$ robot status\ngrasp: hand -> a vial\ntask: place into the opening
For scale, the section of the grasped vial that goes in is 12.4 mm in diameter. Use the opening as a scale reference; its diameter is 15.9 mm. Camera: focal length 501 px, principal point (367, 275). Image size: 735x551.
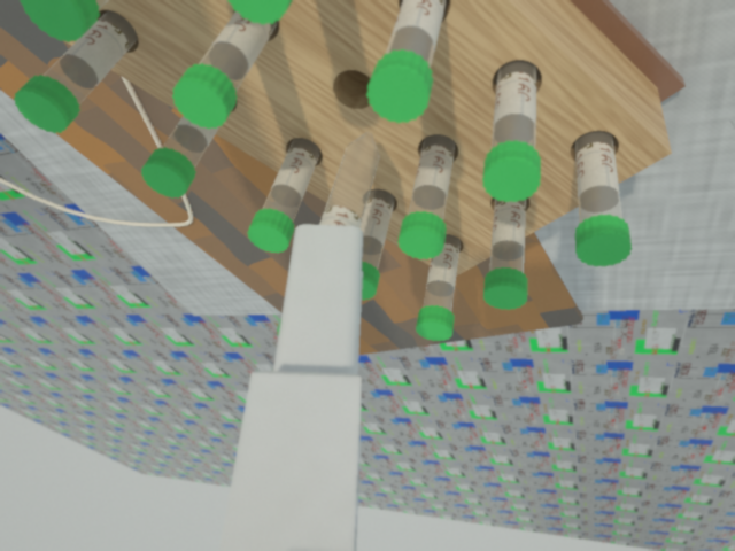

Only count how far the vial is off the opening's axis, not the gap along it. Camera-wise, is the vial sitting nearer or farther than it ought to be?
farther
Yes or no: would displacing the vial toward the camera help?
Yes
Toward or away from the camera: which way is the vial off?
Away from the camera
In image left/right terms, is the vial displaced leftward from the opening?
No
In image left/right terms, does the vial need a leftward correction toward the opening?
Yes
